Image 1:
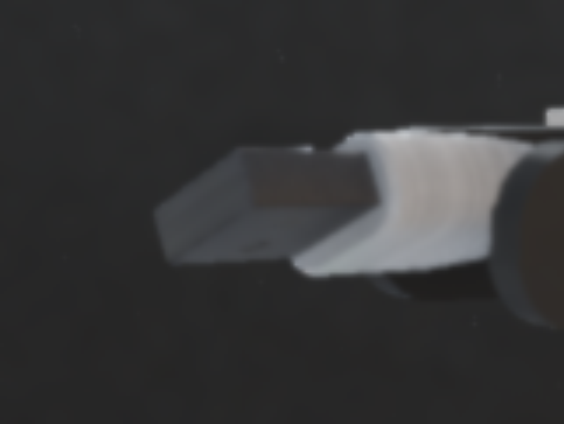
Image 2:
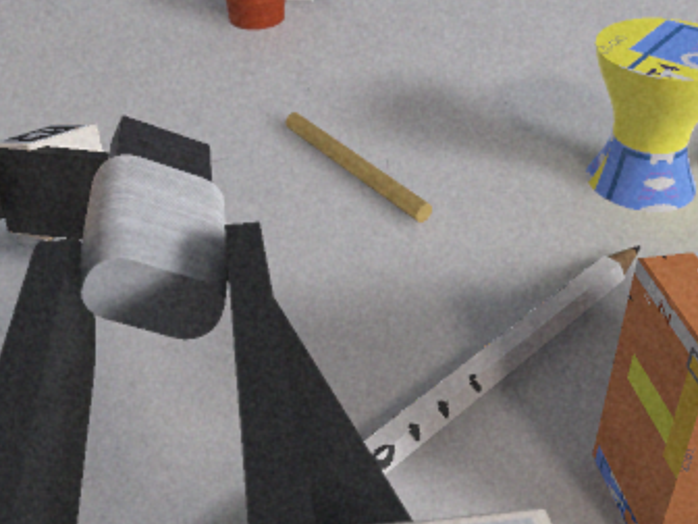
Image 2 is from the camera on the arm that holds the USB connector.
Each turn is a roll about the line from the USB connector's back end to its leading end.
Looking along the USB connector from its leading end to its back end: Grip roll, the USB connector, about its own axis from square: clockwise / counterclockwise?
counterclockwise
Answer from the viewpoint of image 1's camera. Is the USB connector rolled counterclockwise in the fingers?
yes
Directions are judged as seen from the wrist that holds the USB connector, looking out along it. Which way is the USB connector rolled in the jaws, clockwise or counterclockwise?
clockwise
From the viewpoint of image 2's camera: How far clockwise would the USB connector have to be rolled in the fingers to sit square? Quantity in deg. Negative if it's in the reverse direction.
-27
